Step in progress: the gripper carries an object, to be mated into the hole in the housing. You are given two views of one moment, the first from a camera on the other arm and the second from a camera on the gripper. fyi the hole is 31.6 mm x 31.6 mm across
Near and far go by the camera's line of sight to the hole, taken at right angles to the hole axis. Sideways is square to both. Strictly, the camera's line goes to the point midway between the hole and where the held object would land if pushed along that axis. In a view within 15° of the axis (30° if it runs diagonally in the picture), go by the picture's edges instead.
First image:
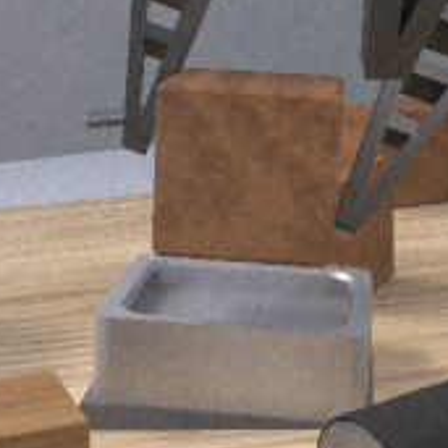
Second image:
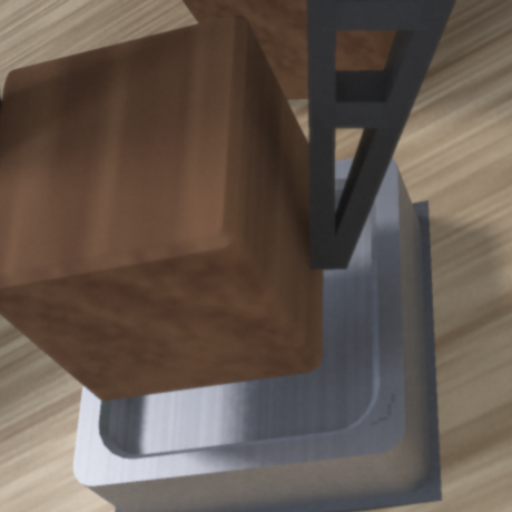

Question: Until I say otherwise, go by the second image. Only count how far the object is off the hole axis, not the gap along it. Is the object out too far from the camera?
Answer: No
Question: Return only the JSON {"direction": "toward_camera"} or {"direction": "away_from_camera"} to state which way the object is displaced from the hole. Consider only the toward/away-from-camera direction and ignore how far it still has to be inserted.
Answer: {"direction": "toward_camera"}
